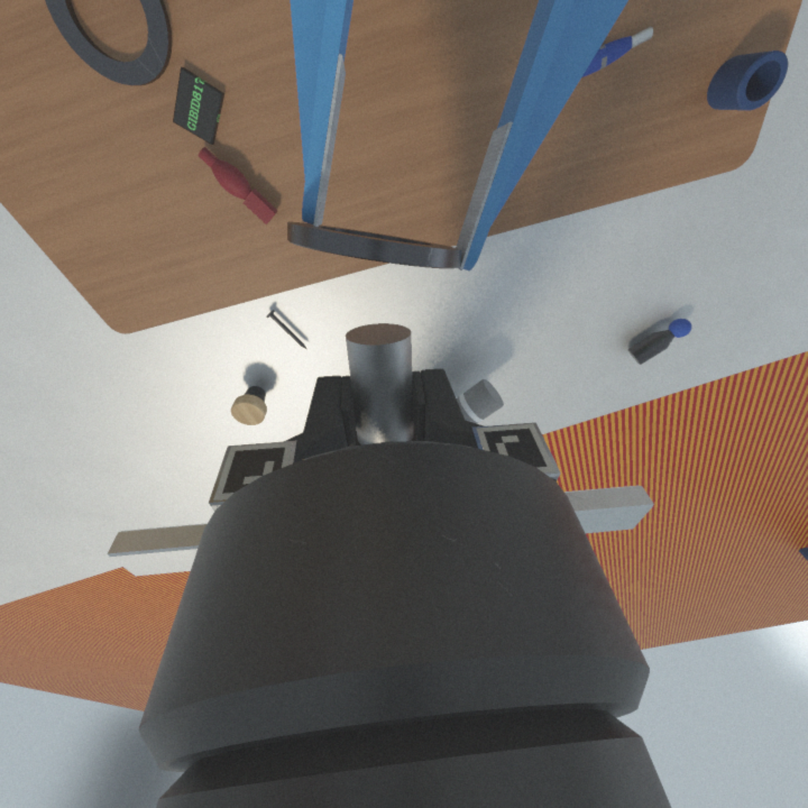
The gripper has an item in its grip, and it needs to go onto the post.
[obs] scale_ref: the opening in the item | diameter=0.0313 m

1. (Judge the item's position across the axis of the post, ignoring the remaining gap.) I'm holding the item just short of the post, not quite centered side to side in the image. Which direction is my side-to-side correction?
Leftward.
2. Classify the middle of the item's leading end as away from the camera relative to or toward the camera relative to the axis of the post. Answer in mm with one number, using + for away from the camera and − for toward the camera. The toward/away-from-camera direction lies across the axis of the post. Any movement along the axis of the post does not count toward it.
+3.1
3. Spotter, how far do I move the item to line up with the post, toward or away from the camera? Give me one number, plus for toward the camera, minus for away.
+3.1 mm
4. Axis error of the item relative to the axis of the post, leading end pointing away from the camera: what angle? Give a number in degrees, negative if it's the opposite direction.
-3
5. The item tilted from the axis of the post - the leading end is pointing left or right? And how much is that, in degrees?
Left, 11°
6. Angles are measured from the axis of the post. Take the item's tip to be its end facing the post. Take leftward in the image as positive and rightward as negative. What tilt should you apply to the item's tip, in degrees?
-11°
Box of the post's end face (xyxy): [345, 323, 411, 345]
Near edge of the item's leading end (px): (377, 261)
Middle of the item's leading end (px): (375, 253)
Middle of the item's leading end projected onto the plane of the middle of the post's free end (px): (381, 330)
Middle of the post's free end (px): (378, 333)
